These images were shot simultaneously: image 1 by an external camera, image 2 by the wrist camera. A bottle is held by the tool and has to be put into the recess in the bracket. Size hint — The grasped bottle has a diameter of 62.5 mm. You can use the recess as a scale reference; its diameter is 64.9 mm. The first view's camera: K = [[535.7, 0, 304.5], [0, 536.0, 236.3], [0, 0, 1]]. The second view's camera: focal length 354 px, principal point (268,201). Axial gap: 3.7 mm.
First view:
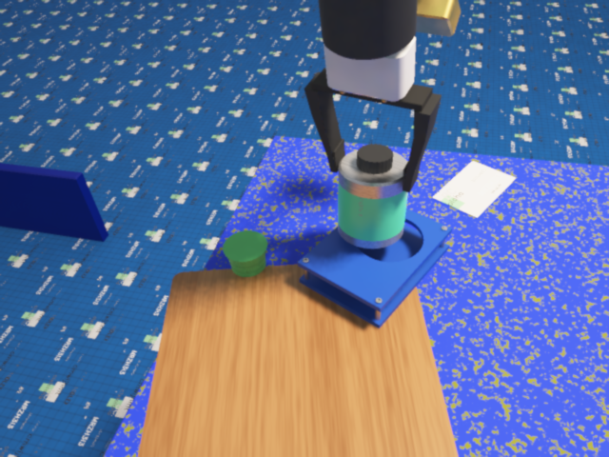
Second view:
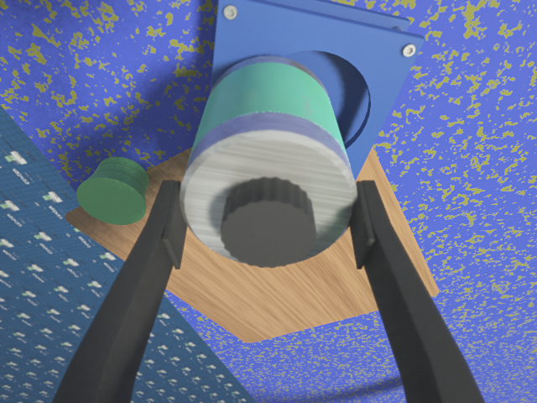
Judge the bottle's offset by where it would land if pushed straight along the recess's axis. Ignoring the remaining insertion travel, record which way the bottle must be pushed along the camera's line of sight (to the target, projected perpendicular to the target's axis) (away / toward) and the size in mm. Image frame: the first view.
Toward, 6.9 mm

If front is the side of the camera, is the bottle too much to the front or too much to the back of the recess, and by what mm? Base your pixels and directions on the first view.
Too much to the back, 6.9 mm.

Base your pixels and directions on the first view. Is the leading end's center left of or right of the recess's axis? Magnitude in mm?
17.9 mm left

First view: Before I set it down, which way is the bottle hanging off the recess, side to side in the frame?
Left

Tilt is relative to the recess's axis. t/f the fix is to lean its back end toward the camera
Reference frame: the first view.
true

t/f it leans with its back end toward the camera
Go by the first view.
false
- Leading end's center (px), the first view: (370,228)
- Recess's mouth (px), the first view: (388,237)
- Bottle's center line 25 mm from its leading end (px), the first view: (371,207)
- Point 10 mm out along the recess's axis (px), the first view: (389,229)
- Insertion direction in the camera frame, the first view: [0.06, 0.73, 0.68]
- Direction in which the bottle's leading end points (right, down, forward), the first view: [0.03, 0.78, 0.63]
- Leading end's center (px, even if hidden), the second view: (268,118)
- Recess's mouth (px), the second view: (306,114)
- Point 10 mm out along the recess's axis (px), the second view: (307,125)
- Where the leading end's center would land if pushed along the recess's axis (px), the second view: (268,114)
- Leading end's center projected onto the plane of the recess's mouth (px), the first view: (370,231)
